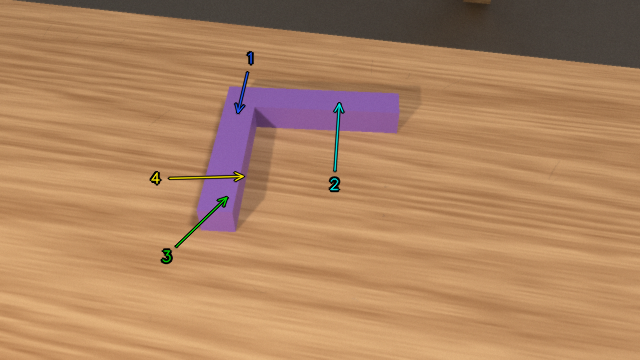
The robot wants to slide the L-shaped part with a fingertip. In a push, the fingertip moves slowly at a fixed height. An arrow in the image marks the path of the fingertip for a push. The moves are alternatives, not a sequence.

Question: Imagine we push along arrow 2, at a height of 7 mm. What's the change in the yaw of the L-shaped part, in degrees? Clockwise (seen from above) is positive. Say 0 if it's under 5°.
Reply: -23

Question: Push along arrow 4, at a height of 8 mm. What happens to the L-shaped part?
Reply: It slides, and turns counterclockwise by about 15° (seen from above).

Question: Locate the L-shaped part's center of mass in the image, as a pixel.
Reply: [277, 132]
